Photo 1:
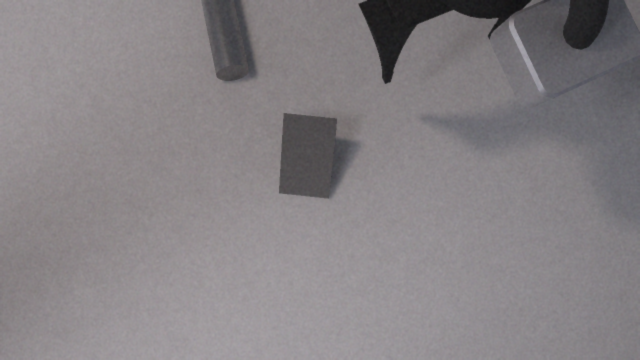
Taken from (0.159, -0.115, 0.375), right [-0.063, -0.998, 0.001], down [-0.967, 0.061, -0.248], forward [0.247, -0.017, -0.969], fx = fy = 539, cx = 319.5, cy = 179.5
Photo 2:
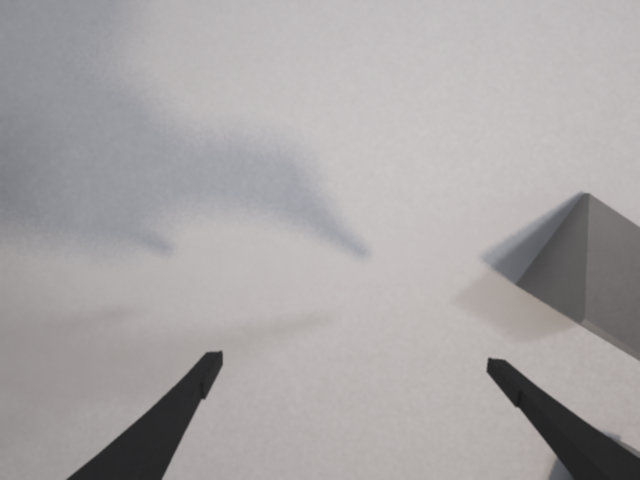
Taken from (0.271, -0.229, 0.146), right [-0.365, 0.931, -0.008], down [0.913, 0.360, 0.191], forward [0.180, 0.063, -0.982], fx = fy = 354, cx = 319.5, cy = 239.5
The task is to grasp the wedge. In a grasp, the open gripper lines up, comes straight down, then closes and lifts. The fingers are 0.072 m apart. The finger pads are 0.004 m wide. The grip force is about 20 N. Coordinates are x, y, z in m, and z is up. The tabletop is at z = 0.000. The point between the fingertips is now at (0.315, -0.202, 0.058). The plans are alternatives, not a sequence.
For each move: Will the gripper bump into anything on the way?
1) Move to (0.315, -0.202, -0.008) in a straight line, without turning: Yes
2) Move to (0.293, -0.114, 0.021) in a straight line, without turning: Yes
